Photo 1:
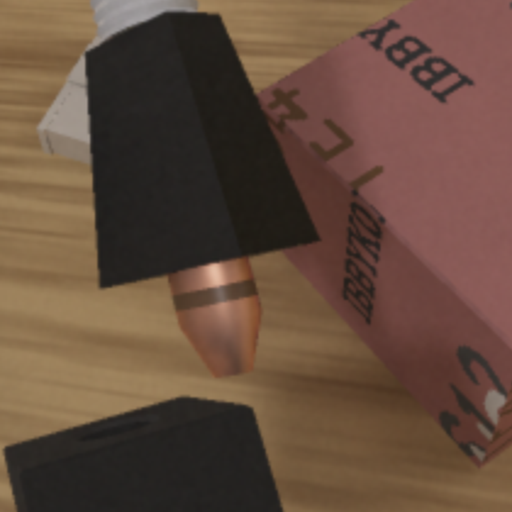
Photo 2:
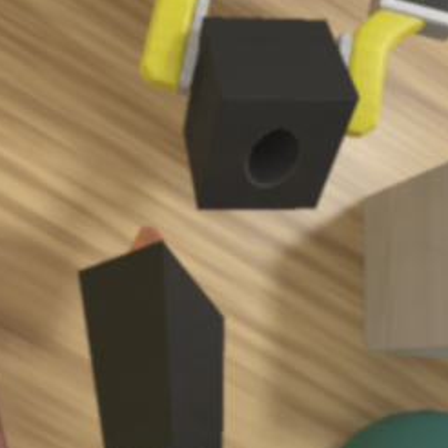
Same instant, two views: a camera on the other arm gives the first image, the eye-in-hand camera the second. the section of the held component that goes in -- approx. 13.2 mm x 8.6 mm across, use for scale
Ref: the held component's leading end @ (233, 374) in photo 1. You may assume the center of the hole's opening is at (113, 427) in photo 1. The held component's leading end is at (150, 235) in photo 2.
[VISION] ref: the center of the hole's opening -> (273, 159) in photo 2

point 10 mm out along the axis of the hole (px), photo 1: (90, 335)
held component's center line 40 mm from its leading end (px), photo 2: (163, 428)
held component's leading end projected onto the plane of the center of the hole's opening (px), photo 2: (150, 234)
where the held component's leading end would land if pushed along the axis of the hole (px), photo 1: (233, 376)
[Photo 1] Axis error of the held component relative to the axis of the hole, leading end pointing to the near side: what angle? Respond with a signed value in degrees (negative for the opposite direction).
-0.6
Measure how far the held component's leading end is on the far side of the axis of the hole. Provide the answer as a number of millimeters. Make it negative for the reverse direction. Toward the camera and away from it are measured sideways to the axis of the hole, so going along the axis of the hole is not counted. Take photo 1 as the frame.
24
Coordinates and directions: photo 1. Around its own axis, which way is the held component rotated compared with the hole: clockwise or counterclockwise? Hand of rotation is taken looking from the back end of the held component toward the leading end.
counterclockwise
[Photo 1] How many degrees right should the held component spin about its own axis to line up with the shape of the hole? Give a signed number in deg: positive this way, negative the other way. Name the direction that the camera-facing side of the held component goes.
-32.7
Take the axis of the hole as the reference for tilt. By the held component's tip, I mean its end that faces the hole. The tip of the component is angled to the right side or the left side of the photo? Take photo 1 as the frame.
It is angled to the left side.
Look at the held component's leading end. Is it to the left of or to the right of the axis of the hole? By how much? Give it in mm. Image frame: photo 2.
left, 25 mm
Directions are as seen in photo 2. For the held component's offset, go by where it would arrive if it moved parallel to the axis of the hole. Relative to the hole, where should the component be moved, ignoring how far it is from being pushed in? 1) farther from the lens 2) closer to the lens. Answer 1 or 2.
2
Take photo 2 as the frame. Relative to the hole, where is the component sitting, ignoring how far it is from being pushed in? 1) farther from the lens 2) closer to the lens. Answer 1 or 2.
1
